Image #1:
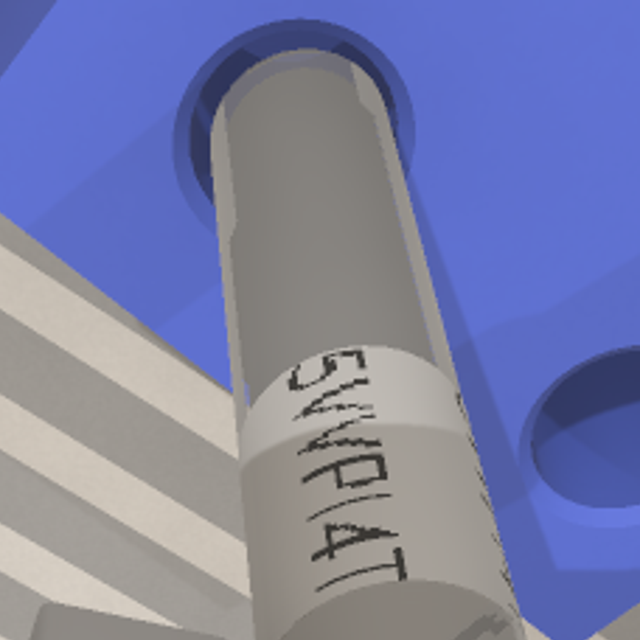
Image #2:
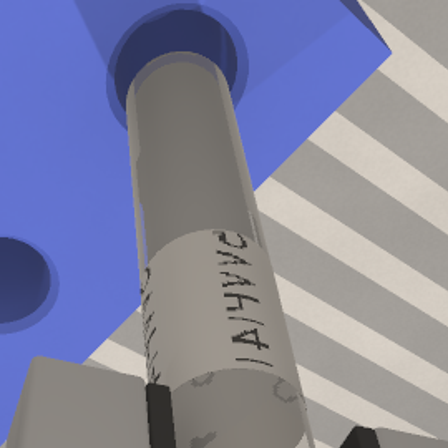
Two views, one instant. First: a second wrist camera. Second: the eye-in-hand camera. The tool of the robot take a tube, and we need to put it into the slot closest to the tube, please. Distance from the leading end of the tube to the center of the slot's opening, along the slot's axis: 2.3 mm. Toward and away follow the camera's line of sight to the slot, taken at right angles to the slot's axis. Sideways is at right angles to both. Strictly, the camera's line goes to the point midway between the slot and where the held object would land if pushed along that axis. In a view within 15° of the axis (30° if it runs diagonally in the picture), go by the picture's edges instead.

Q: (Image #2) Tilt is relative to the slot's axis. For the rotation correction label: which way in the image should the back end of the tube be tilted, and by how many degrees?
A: Right, 4°
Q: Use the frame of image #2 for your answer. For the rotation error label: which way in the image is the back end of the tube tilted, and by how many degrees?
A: Left, 4°
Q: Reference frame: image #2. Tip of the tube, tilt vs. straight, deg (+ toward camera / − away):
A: -2°
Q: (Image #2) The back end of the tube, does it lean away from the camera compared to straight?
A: No
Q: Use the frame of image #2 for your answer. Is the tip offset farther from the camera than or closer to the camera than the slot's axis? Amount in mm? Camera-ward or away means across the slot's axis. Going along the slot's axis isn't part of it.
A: 1.7 mm farther
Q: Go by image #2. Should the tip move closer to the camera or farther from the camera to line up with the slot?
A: Closer
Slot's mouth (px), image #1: x=292, y=146
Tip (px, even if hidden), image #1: x=297, y=135
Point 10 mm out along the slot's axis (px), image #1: x=293, y=204
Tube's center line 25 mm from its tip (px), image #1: x=326, y=299
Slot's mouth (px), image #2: x=177, y=78
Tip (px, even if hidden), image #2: x=176, y=100
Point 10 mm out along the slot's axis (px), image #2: x=188, y=114
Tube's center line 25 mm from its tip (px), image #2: x=192, y=198
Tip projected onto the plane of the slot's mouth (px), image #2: x=174, y=92
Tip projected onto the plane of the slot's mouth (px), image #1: x=297, y=122
